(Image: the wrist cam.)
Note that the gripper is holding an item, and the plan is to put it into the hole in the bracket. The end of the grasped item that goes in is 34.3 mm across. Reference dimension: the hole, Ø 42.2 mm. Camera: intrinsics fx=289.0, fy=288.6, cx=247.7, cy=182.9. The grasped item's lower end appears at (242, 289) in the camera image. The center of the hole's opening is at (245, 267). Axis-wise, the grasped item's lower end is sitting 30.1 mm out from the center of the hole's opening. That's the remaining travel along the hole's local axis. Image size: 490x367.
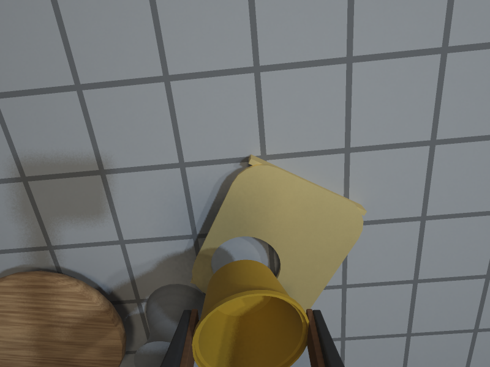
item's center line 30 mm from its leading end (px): (252, 340)
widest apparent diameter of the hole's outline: 70 px
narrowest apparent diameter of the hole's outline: 58 px
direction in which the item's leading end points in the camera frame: [-0.16, -0.35, 0.92]
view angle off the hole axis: 36.2 deg
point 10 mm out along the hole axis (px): (245, 277)
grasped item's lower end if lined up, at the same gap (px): (244, 303)
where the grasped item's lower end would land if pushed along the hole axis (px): (243, 254)
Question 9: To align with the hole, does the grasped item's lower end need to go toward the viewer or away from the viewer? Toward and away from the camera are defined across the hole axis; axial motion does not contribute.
away
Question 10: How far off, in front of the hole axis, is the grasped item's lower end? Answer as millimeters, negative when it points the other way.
9.1
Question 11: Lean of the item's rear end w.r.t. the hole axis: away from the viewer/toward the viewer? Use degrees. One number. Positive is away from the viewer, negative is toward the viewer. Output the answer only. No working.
0.4
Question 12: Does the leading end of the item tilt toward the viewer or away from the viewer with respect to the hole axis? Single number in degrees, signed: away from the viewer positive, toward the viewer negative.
-0.4
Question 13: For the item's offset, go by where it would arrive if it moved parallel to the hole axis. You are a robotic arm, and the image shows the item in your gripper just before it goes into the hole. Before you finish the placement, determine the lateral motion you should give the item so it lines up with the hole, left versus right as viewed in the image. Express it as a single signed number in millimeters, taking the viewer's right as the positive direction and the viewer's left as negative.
+1.5 mm
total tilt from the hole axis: 9.8 deg
